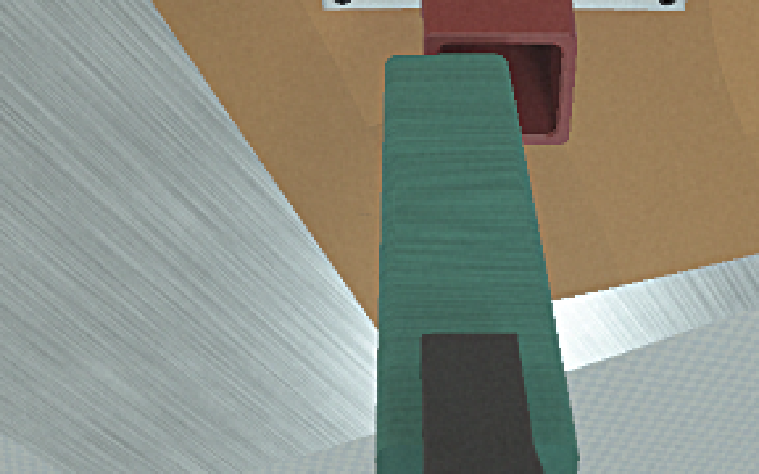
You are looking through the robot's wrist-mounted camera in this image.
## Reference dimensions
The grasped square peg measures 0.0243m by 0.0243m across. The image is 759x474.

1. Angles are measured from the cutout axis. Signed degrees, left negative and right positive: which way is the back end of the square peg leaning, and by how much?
+3°

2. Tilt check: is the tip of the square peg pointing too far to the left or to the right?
left

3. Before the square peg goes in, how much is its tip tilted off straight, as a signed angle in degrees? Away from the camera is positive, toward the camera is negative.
+15°

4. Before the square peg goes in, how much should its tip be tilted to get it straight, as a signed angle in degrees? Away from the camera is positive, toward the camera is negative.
-15°

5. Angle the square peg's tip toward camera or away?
toward

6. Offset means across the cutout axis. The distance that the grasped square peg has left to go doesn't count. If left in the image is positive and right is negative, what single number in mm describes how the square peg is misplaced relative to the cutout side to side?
+10.8 mm

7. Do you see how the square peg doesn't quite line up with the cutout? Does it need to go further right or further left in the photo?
It needs to go further right.
